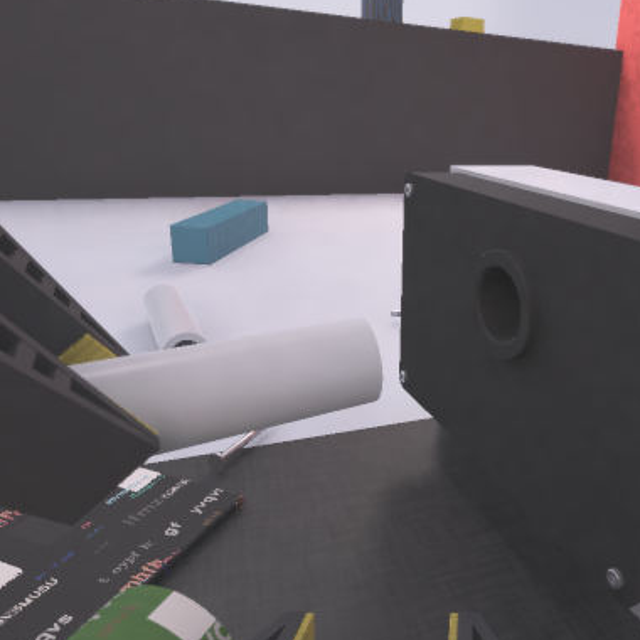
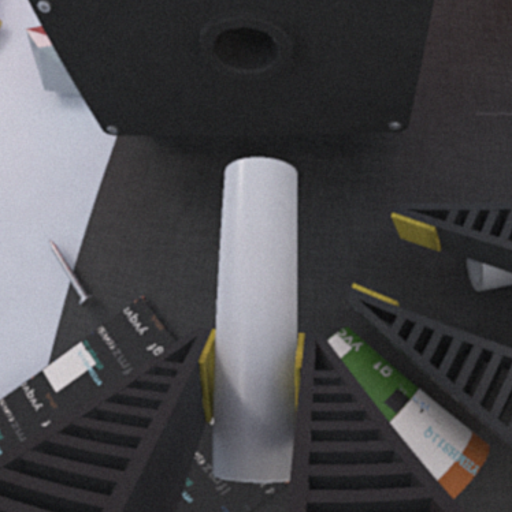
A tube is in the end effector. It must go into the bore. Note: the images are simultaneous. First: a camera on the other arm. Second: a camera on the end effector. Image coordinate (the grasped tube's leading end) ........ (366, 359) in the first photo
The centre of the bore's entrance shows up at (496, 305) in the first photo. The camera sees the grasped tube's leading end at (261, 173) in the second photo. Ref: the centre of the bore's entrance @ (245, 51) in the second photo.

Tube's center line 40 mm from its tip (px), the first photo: (167, 400)
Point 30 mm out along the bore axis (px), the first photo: (390, 320)
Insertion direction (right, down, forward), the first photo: [0.86, -0.10, 0.50]
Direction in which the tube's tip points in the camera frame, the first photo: [0.86, -0.14, 0.49]
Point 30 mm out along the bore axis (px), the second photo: (237, 136)
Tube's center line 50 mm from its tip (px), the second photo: (256, 362)
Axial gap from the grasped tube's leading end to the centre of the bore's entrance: 38 mm
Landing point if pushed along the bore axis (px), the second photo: (267, 63)
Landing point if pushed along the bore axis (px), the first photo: (508, 334)

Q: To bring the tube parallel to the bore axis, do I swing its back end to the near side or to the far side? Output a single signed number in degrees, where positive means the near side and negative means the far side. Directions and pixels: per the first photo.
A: 1.0

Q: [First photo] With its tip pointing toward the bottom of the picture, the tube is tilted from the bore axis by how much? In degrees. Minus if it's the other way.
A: -1.9

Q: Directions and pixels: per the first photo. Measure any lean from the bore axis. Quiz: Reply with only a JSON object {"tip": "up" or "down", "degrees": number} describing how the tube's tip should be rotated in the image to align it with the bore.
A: {"tip": "down", "degrees": 1.9}

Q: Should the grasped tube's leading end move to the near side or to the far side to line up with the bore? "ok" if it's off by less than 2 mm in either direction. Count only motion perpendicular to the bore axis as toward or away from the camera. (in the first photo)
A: Far side

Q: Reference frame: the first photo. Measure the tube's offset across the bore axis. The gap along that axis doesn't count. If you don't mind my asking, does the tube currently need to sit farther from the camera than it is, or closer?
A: farther

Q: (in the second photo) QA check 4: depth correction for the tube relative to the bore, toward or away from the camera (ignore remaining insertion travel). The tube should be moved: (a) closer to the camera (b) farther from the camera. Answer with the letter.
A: a
